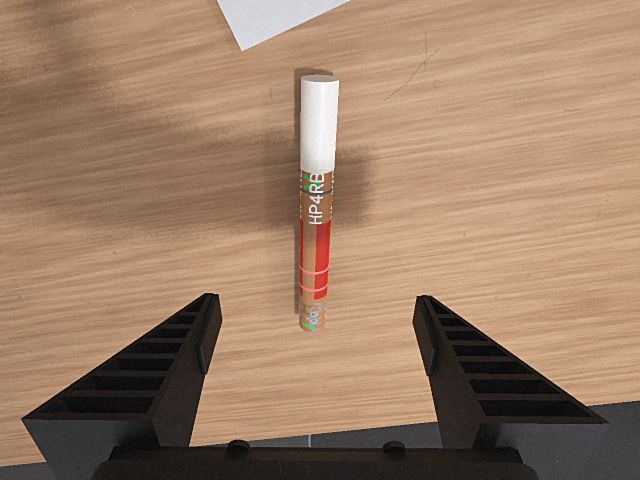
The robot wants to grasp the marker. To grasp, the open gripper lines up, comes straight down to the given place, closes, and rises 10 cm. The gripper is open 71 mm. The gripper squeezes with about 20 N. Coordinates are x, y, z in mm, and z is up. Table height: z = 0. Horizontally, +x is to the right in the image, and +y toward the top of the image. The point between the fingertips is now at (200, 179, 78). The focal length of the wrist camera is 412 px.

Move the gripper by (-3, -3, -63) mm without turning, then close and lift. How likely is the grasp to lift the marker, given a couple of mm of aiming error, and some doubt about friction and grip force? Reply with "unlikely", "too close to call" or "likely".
unlikely

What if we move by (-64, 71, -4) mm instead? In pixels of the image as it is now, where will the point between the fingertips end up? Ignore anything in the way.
(93, 109)

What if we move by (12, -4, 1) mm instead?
(349, 318)

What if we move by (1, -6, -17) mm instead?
(320, 291)

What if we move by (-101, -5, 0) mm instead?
(46, 317)

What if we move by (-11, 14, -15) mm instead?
(288, 254)

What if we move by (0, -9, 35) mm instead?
(316, 406)

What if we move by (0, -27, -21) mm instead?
(318, 322)
